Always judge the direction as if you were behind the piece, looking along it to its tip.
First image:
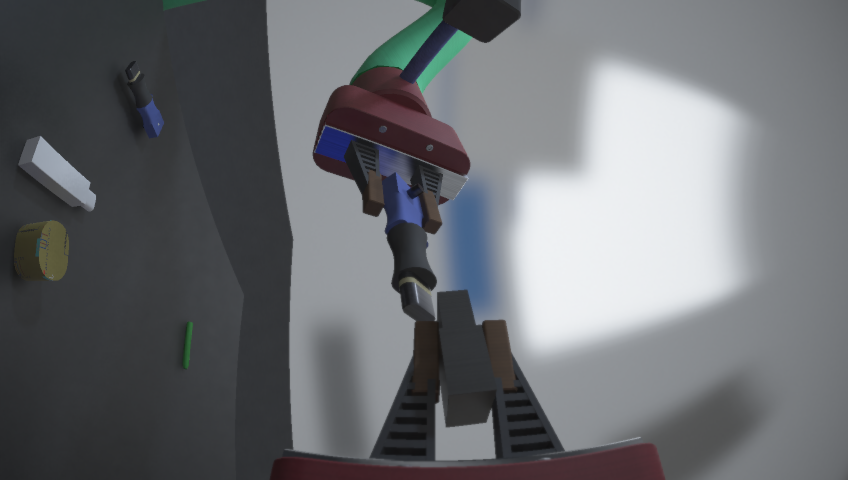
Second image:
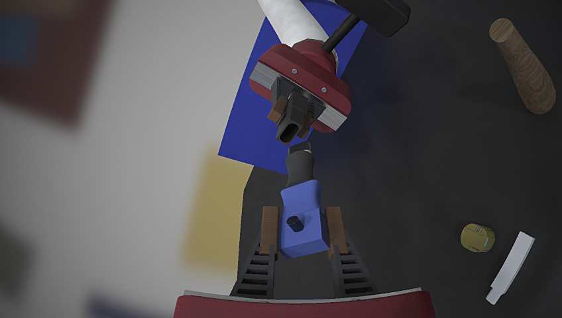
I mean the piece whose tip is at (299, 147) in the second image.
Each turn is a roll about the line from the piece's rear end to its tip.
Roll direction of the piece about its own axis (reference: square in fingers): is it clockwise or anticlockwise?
anticlockwise
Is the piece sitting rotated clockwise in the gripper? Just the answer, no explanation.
no
